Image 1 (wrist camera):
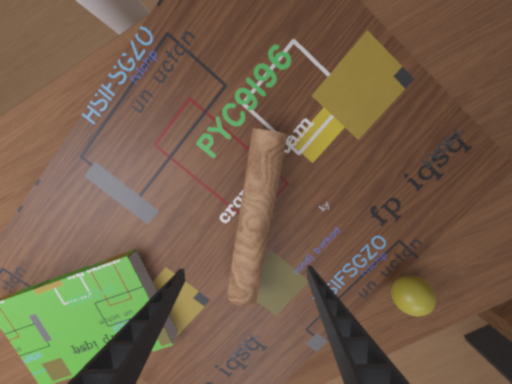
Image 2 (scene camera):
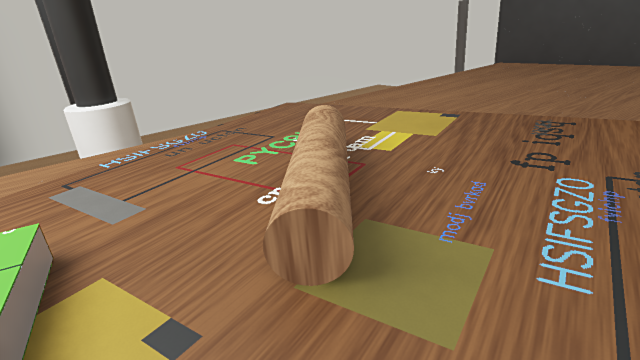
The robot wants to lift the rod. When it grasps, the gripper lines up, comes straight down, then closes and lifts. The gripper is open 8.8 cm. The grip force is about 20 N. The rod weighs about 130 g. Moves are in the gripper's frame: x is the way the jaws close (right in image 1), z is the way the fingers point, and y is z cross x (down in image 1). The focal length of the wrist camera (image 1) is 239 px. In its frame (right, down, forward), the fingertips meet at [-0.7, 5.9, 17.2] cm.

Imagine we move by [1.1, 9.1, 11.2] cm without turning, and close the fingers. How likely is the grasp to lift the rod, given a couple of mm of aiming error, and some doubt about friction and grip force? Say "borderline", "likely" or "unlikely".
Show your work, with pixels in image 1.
Open fingertips: [225, 292] and [295, 290]
Their height above the table: 1.0 cm
Way in: clear.
The fingers overlap it by 2.7 cm from their tips.
Width at the pads: 3.7 cm
Once gripped, the pads press on it head-on.
Weight: about 130 g
Center of mass: [255, 219], 9.7 cm horizontally from the middle of where it's gripped
The pads can hold that.
Answer: likely
